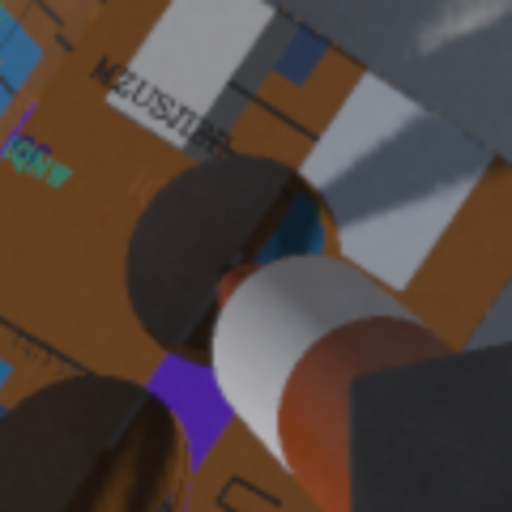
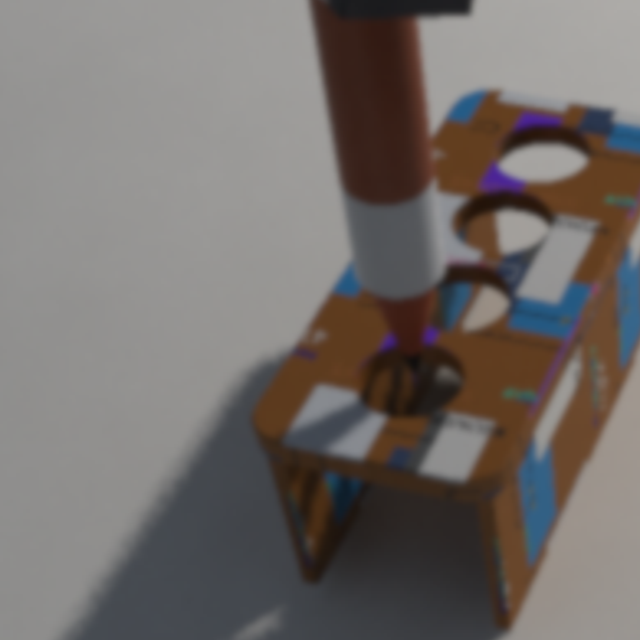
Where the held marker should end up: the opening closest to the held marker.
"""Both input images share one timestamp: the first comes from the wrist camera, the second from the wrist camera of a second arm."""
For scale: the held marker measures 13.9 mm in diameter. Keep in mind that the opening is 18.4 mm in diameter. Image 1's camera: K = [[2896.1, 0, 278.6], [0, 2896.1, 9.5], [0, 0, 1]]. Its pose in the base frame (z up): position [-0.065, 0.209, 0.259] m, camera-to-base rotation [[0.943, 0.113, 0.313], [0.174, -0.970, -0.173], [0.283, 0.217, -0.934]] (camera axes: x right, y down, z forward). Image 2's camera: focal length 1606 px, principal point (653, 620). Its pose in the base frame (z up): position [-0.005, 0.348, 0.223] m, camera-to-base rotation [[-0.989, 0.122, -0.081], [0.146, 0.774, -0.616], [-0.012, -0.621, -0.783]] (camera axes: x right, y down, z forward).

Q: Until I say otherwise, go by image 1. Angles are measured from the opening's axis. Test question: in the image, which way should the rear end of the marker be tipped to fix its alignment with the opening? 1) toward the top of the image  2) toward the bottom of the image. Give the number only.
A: 2

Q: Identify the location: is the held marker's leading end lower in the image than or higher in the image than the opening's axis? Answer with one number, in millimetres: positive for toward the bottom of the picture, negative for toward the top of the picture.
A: 0.3

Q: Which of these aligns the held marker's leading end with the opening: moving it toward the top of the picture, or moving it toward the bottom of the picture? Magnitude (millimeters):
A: 0.3 mm up
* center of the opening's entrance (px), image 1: (234, 262)
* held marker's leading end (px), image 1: (227, 272)
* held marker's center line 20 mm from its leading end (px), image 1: (293, 336)
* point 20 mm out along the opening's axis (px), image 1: (305, 341)
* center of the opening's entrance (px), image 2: (409, 379)
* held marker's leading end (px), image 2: (414, 370)
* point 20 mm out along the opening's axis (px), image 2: (392, 284)
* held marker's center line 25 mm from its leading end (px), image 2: (398, 255)
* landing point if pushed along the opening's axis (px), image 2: (415, 376)
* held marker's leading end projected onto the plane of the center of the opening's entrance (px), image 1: (222, 267)
